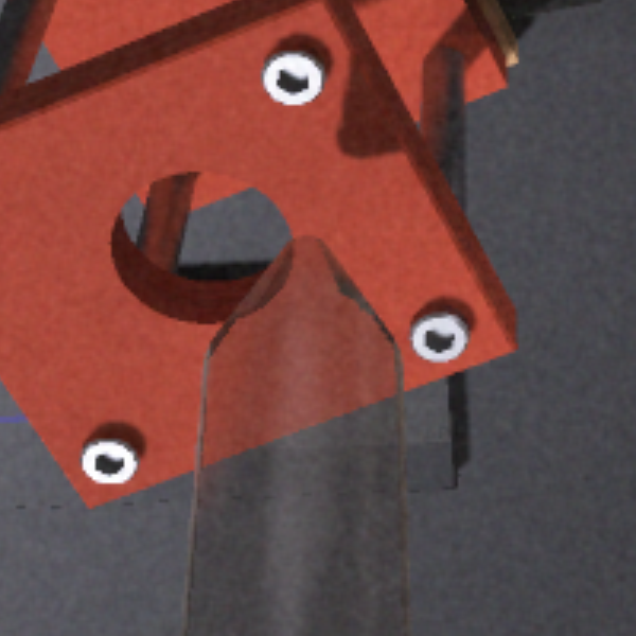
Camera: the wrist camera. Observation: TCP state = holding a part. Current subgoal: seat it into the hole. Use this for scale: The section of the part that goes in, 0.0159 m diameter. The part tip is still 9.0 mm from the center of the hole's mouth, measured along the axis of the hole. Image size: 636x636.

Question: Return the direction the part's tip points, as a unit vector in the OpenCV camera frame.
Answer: [-0.07, -0.51, 0.85]
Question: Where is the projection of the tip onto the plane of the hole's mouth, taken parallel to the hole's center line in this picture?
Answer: (313, 195)
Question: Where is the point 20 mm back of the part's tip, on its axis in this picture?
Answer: (302, 424)
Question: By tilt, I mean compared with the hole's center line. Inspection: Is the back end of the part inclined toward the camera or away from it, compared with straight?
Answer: The back end is inclined 5.2° away from the camera.
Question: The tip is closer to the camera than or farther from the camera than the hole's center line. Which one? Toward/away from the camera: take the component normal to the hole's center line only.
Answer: closer
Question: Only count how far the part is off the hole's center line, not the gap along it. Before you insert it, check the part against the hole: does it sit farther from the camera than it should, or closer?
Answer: Closer
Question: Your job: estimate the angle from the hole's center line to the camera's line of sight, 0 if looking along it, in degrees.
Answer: 35.3
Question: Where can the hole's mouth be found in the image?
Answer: (202, 249)
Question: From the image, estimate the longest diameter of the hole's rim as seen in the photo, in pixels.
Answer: 184
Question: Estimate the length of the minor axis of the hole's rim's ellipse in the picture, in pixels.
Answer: 150
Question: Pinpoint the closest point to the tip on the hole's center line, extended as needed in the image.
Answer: (190, 309)
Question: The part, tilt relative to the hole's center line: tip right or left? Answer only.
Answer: left
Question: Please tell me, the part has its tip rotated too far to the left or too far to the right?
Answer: Too far to the left.
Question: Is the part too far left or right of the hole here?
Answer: right
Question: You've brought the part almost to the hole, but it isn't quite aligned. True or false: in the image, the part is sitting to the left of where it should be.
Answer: False
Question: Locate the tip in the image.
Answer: (306, 253)
